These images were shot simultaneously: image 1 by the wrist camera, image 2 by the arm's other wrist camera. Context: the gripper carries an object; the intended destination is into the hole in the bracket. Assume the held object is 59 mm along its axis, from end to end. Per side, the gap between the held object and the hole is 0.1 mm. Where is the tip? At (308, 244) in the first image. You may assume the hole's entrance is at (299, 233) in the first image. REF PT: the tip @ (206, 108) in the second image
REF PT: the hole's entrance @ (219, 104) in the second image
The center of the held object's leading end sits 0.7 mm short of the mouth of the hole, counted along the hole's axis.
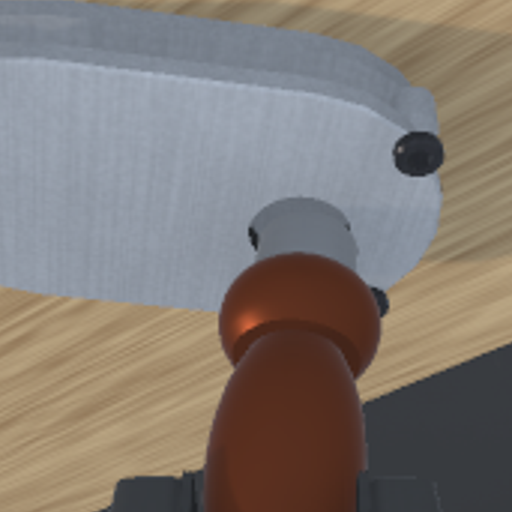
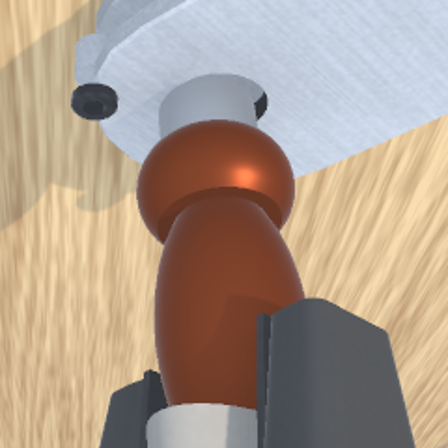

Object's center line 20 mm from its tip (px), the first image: (293, 383)
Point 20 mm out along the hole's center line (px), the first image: (302, 372)
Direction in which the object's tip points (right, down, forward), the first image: [0.09, -0.76, 0.65]
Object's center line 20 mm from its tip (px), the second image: (222, 248)
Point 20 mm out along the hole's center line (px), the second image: (225, 250)
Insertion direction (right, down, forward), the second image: [-0.05, -0.83, 0.56]
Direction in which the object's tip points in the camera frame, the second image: [-0.11, -0.78, 0.61]
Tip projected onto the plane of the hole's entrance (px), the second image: (206, 104)
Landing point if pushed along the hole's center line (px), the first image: (308, 240)

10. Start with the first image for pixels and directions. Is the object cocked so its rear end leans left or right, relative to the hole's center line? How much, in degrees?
5° left

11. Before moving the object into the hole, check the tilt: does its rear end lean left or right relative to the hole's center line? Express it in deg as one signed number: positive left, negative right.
5

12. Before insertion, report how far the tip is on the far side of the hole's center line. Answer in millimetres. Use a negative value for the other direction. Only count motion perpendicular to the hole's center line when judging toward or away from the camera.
1.2

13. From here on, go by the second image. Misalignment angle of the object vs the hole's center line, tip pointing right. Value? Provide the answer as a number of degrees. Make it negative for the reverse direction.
-4

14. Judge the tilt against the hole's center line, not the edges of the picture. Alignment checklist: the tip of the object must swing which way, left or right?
right
